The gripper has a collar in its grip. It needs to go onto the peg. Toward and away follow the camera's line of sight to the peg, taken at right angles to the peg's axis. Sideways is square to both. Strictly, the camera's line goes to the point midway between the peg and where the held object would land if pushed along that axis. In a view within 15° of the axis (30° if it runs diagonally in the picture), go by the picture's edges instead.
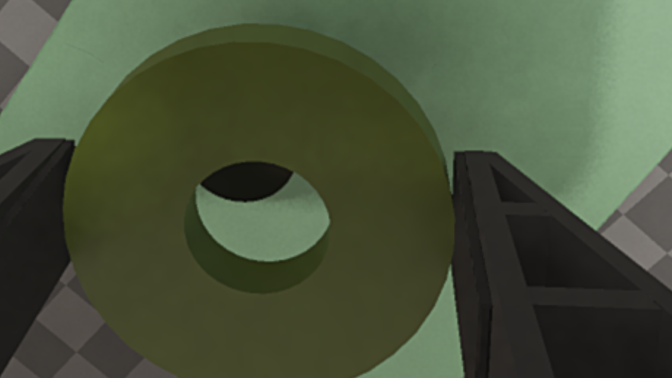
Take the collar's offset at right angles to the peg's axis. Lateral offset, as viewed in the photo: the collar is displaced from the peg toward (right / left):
Right
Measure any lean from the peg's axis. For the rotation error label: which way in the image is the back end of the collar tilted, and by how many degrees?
Right, 4°
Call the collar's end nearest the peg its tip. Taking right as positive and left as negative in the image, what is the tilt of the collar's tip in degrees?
-4°
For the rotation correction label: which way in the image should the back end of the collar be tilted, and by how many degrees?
Left, 4°
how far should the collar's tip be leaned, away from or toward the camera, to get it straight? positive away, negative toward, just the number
-2°
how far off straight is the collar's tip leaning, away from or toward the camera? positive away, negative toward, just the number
+2°
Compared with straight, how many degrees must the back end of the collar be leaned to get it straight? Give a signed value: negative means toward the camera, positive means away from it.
+2°
